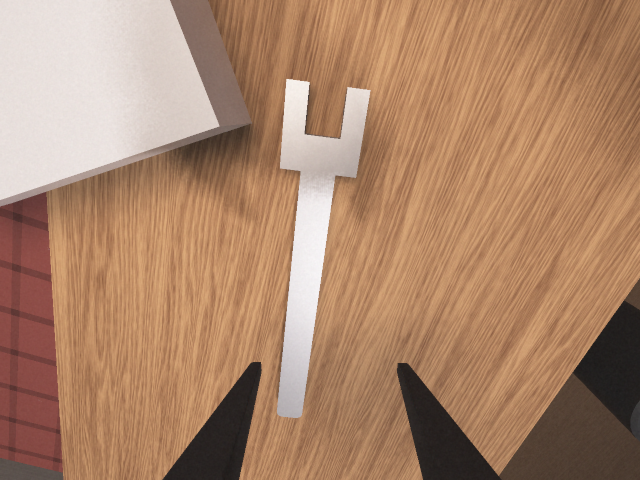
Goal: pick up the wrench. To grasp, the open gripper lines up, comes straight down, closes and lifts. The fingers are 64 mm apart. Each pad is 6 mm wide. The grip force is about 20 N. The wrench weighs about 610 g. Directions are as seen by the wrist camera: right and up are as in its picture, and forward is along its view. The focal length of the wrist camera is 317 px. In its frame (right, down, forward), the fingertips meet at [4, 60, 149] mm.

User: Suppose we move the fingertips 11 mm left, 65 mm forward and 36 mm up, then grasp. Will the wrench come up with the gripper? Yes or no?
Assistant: No

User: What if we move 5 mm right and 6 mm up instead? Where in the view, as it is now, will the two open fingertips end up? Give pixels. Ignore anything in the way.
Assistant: [272, 352] and [408, 353]

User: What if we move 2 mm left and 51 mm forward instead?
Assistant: [273, 334] and [374, 334]
